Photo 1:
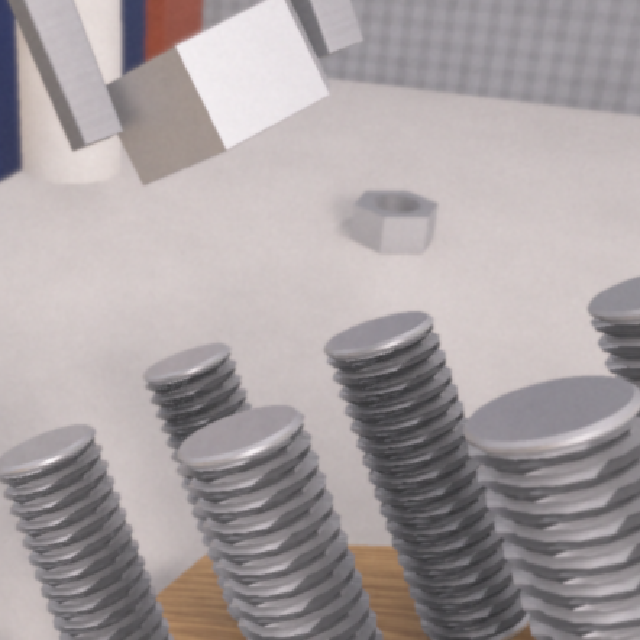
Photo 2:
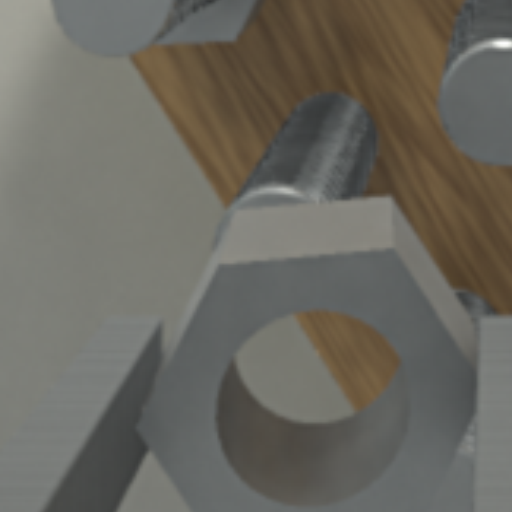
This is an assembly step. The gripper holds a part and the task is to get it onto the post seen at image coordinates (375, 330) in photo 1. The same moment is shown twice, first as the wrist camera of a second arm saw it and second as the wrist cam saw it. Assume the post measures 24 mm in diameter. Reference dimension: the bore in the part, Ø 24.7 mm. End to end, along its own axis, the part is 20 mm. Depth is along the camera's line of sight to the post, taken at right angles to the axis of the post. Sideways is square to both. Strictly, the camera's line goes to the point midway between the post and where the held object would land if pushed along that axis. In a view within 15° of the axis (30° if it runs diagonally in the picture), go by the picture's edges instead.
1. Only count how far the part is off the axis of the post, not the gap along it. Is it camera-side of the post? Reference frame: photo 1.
Yes.
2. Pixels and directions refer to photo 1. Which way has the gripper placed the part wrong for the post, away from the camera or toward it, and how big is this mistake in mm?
Toward the camera, 13 mm.
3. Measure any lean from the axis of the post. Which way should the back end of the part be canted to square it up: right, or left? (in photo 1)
It should be canted right.
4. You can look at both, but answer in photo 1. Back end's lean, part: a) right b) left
b
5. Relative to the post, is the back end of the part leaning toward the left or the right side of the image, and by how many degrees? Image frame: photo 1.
Toward the left side, 6 degrees
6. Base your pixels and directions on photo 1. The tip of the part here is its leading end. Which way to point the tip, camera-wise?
Toward the camera.
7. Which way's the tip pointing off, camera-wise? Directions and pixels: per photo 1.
Away from the camera.
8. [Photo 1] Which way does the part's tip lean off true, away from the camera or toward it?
Away
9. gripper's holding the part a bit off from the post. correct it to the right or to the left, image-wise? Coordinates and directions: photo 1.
to the right
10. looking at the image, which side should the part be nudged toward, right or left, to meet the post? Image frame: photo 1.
right
